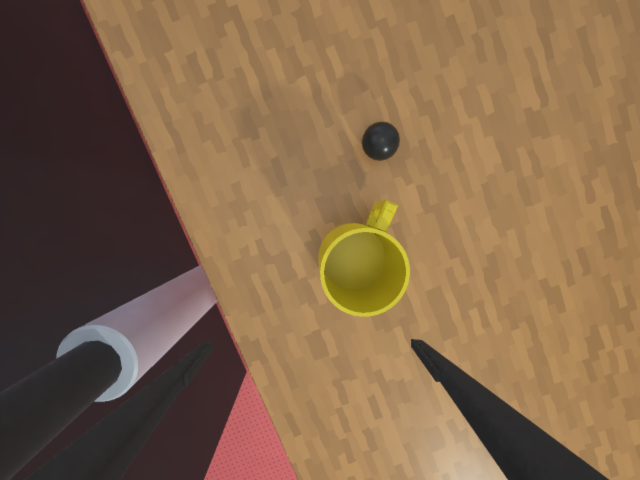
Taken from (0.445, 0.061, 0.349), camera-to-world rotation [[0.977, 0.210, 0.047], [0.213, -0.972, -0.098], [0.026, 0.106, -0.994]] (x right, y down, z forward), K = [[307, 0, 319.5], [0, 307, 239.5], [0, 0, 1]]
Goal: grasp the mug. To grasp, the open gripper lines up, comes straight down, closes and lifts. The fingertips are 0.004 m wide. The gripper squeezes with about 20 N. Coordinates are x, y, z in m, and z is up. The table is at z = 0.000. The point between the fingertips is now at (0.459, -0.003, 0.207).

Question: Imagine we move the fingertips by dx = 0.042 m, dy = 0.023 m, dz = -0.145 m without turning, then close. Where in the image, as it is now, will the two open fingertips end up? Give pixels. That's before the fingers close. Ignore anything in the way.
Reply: (311, 262) and (410, 261)

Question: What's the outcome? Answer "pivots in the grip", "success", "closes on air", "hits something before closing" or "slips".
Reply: success
